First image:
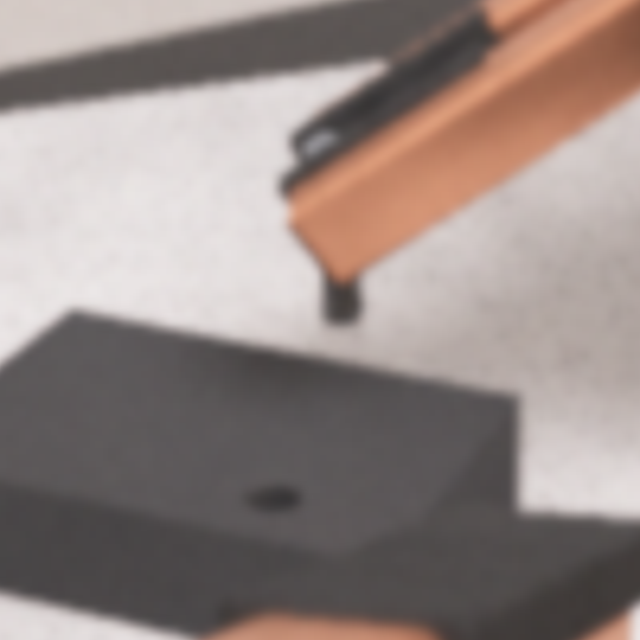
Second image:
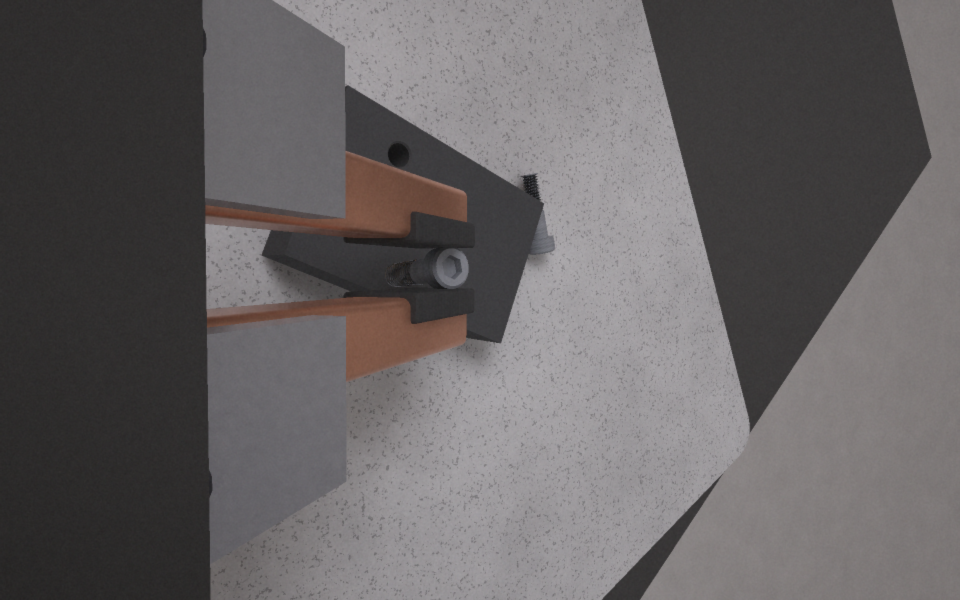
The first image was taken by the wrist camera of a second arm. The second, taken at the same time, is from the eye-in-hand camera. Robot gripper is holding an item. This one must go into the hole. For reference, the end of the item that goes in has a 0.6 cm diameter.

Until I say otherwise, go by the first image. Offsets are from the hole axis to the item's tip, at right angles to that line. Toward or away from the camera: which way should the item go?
Toward the camera
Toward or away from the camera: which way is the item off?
Away from the camera
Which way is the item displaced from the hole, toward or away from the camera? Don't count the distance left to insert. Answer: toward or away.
away
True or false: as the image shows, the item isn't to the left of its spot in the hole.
True
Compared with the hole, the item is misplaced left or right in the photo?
Right
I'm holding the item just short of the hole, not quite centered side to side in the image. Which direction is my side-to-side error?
Rightward.
